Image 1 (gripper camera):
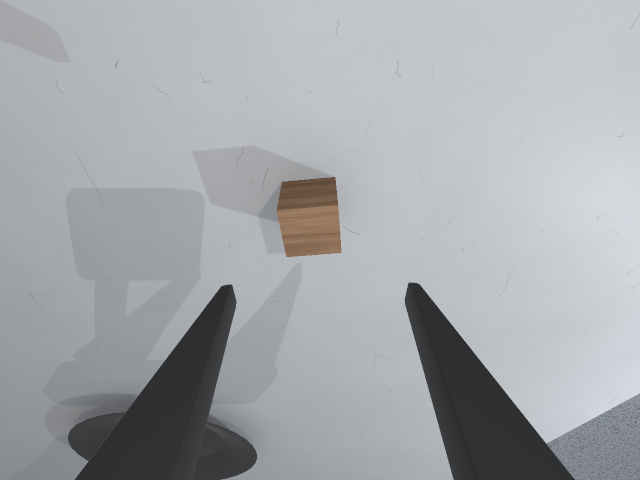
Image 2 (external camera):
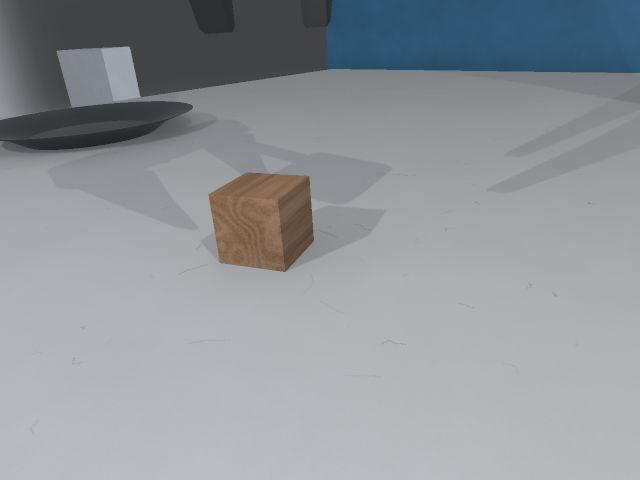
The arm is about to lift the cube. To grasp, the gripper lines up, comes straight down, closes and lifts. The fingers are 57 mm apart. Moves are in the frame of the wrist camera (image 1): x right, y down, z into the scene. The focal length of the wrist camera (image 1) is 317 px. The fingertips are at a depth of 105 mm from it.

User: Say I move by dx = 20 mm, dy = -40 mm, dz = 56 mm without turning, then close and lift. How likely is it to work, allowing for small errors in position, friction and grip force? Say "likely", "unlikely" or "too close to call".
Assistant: unlikely

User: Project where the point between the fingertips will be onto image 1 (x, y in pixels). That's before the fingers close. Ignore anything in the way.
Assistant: [359, 195]

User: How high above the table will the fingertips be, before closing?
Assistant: 16 mm

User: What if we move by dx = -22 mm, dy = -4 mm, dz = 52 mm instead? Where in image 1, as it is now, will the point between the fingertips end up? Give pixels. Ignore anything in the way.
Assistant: [276, 267]

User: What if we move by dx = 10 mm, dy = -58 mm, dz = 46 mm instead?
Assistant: [341, 154]

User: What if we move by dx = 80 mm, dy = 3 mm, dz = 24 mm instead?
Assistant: [516, 290]

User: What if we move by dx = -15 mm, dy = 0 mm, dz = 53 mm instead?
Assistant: [289, 274]
